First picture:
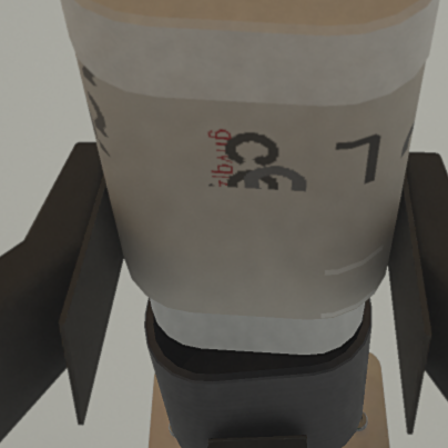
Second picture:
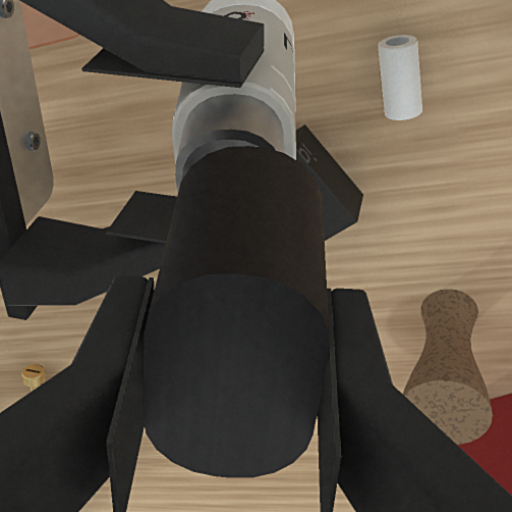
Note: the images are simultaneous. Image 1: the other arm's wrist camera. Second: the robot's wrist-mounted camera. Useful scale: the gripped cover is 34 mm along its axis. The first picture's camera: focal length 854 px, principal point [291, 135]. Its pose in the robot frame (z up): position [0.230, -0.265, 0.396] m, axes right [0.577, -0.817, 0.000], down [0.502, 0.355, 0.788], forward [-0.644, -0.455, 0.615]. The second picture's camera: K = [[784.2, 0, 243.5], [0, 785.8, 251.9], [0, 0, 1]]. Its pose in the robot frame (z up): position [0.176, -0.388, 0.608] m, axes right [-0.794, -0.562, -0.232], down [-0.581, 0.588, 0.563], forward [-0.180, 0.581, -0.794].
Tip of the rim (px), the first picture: [258, 293]
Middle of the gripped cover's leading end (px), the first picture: [258, 310]
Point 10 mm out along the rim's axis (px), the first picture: [259, 326]
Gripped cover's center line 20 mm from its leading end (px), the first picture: [263, 368]
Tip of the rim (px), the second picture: [232, 209]
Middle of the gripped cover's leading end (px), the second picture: [245, 243]
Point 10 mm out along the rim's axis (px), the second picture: [229, 242]
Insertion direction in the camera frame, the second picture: [0.04, -0.59, 0.80]
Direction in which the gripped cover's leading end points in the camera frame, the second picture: [0.05, -0.57, 0.82]
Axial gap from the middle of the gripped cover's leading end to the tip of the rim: 10 mm
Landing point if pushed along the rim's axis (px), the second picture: [247, 211]
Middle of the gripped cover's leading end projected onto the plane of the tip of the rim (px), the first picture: [257, 277]
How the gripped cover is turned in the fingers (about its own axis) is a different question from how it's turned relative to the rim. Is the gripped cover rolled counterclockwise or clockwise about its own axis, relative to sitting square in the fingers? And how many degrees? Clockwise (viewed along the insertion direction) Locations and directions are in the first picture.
3° clockwise
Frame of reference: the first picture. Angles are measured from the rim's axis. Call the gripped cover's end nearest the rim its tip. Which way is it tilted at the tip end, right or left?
left
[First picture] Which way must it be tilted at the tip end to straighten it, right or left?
right
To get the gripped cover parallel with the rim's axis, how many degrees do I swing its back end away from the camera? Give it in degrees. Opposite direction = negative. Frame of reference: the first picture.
1
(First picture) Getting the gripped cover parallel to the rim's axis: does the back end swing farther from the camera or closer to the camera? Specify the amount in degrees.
1° farther
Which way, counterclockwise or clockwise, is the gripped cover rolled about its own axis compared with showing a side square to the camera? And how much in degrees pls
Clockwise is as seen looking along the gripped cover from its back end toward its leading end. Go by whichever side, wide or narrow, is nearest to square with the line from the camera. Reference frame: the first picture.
1° counterclockwise
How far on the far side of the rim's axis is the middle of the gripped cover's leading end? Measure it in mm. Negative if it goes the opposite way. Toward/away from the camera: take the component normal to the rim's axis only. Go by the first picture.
3
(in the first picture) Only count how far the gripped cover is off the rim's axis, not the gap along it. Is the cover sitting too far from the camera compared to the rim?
Yes
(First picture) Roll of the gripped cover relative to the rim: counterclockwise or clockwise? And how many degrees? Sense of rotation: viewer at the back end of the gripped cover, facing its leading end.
8° clockwise
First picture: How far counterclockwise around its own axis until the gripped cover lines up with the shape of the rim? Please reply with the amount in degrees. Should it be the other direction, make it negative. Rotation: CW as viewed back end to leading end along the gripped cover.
8
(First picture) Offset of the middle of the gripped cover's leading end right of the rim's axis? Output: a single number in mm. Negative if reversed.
0
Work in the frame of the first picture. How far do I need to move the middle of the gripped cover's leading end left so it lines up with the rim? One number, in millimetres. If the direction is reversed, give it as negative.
0
